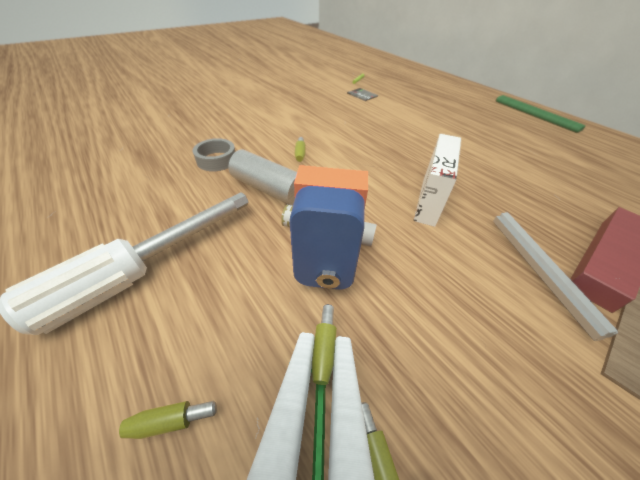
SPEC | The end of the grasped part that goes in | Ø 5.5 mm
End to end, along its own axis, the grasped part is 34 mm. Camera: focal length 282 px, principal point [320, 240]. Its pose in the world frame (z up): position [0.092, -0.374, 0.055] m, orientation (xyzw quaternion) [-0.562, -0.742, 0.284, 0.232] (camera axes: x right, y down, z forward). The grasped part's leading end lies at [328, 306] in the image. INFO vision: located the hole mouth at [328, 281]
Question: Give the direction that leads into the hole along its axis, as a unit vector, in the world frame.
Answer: [-0.99, -0.15, 0.00]
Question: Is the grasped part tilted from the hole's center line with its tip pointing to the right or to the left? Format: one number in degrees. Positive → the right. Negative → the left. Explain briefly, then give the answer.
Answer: Tip at [328, 306]
30 mm back along its center line: [321, 371]
If it were straight, that would be at [321, 370]
The difference has a component of 0.0 px to the right
At about 2.42 px/mm, that's 0.0 / 2.42 = 0.0 mm
Its rear end leans asin(0.0 / 30) = 0° that way
=> 0
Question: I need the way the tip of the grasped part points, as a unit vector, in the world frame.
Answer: [-0.99, -0.15, 0.04]
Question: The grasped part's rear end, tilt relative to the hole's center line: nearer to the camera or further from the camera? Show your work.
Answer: Tip at [328, 306]
30 mm back along its center line: [321, 371]
If it were straight, that would be at [321, 370]
The difference has a component of 1.0 px further from the camera
At about 0.83 px/mm, that's 1.0 / 0.83 = 1.2 mm
Its rear end leans asin(1.2 / 30) = 2° that way, so its tip points nearer to the camera
=> further
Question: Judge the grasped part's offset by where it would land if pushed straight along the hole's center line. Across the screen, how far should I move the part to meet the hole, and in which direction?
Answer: 1.7 mm to the left
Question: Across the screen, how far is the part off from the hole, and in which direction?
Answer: 1.7 mm to the right
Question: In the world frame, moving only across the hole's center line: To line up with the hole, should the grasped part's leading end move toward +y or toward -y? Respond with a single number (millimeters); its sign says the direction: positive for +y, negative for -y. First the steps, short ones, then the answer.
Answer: Move to the right ≈ -1.7 mm, along [-0.15, 0.99, -0.01]
Move further from the camera ≈ -3.0 mm, along [0.00, -0.01, -1.00]
y: -1.7 × 0.99 + -3.0 × -0.01 = -1.7 mm
=> -1.7
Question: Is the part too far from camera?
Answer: Yes
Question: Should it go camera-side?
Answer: Yes.
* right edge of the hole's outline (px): [333, 282]
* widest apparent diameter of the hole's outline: 11 px
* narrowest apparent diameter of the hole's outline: 7 px
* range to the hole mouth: 14.5 cm
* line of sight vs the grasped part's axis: 62°
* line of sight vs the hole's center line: 55°
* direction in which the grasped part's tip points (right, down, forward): [0.12, -0.75, 0.65]
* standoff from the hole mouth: 12.1 mm
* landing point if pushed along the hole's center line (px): [330, 285]
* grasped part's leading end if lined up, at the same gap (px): [325, 302]
